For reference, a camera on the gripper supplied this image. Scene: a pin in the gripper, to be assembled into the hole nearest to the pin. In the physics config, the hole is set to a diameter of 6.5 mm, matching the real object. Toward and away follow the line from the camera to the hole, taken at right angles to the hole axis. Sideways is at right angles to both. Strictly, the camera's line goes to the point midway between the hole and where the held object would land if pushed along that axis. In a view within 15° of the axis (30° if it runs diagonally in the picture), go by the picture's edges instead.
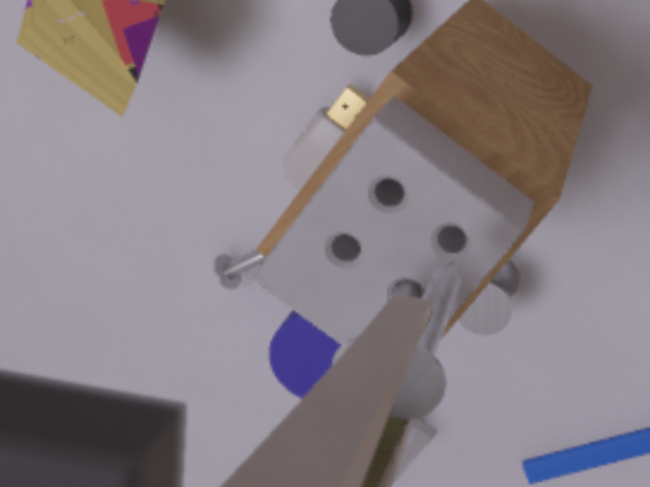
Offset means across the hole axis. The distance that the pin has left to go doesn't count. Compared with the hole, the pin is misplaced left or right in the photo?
Right
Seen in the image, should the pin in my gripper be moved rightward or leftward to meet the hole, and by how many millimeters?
Leftward, 2.4 mm
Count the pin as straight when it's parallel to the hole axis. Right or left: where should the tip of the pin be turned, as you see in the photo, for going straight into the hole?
right
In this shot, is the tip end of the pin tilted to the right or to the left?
It's tilted to the left.
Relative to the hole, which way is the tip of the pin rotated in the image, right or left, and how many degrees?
Left, 2 degrees
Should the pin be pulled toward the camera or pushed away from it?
pushed
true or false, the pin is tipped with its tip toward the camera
false
